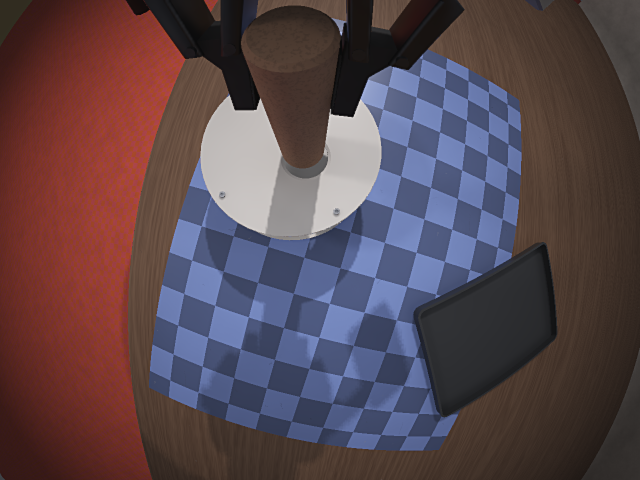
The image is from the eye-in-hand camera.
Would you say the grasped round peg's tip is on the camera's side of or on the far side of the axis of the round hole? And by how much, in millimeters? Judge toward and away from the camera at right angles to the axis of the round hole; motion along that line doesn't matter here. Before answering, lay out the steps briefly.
Tip at (302, 148), round hole at (305, 156)
Gap along the axis ≈ 6.2 mm
Pushed straight in, it lands at (302, 152)
Its miss has a component of 4.7 px away from the camera
Scale that way ≈ 1.24 px/mm
Offset = 4.7 / 1.24 = 3.8 mm
Answer: far side, 3.8 mm
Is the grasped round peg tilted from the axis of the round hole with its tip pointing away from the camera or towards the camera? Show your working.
Tip at (302, 148)
50 mm back along its center line: (299, 120)
If it were straight, that would be at (302, 114)
The difference has a component of 5.5 px towards the camera
At about 1.56 px/mm, that's 5.5 / 1.56 = 3.5 mm
Its upper end leans asin(3.5 / 50) = 4° that way, so its tip points away from the camera
Answer: away
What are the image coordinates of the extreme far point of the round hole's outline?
(305, 136)
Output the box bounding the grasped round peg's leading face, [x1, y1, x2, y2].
[284, 131, 321, 166]
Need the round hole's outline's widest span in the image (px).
45 px
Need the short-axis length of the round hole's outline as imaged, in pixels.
41 px
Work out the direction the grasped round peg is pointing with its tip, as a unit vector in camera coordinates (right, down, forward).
[-0.03, -0.02, 1.00]
